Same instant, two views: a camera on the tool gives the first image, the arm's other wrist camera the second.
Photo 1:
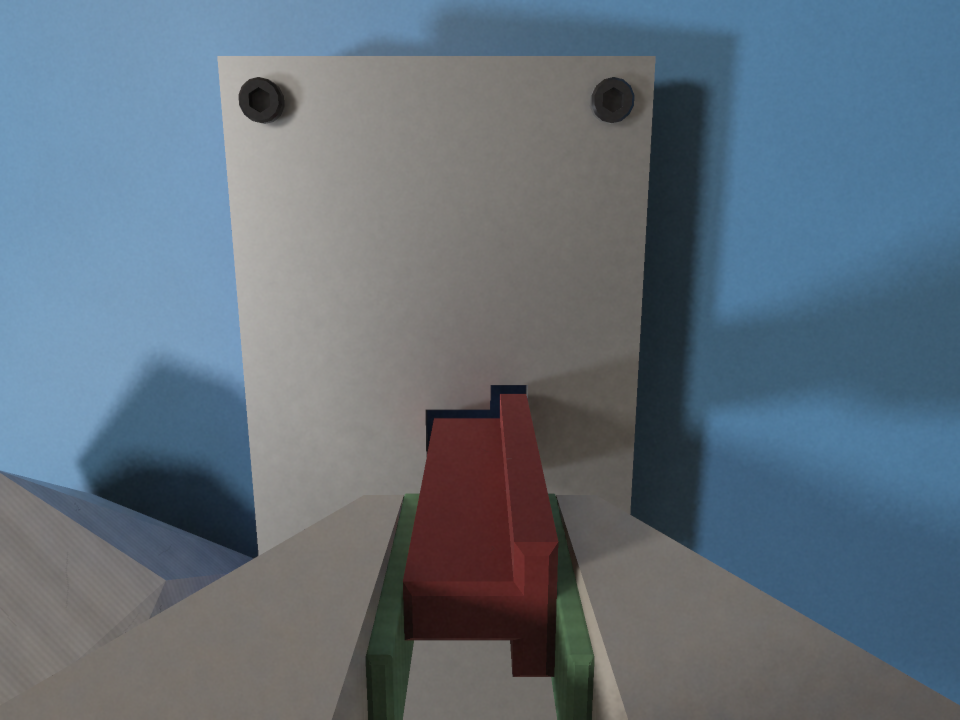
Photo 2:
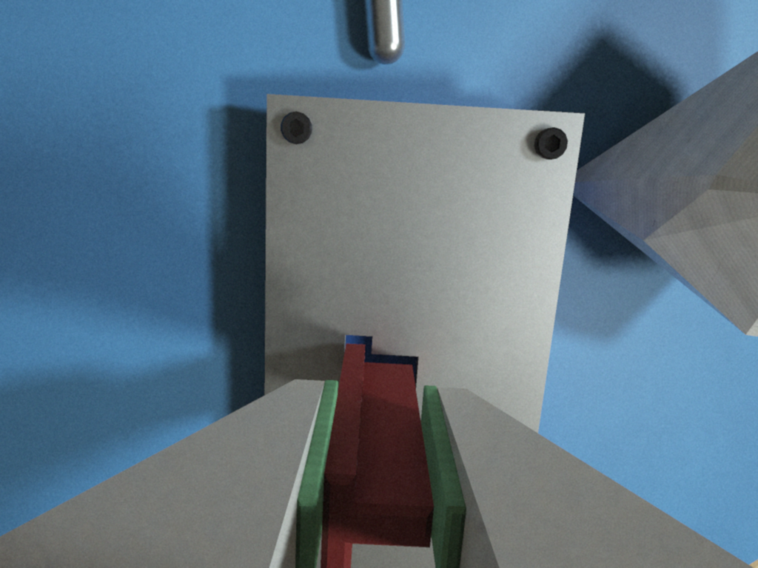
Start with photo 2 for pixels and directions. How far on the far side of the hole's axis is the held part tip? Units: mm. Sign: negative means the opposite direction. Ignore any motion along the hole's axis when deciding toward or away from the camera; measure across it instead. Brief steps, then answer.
Photo 2: tip at [377, 374], hole at [380, 371]
Photo 1: tip at [479, 435], hole at [476, 433]
Let g be the gap along the axis, d the offset away from photo 2's camera, and s the offset to the right in photo 2
s ≈ -0.5 mm
In photo 2 it looks 0.6 mm out along the axis: 0.4 g + 0.92 d + 0.01 s = 0.6
In photo 1 it looks 0.2 mm out along the axis: 0.34 g - 0.94 d + 0.07 s = 0.2
Solving: g = 1.1 mm, d = 0.2 mm
=> 0.2
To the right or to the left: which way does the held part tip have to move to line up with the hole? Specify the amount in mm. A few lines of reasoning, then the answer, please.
Tip at [377, 374], hole at [380, 371]
Gap along the axis ≈ 1.2 mm
Pushed straight in, it lands at [377, 372]
Its miss has a component of 2.5 px to the left
Scale that way ≈ 5.0 px/mm
Offset = 2.5 / 5.0 = 0.5 mm
=> right, 0.5 mm
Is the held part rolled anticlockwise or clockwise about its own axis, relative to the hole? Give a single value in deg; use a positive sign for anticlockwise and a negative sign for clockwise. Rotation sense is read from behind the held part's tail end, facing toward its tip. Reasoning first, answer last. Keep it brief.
Across its tip, its midline runs from [349, 373] to [406, 376]
Matched to the hole, that would run from [349, 373] to [406, 376]
So it's rolled about 0°
=> 0
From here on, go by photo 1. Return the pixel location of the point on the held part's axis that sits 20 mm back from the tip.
[479, 494]
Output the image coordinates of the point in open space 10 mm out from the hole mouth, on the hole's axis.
[476, 459]
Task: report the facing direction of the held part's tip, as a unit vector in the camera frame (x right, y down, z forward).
[0.00, -0.24, 0.97]
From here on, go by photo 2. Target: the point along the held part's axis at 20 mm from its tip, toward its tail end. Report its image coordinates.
[377, 425]
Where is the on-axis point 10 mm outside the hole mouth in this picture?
[380, 393]
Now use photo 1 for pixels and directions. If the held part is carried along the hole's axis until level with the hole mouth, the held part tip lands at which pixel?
[479, 432]
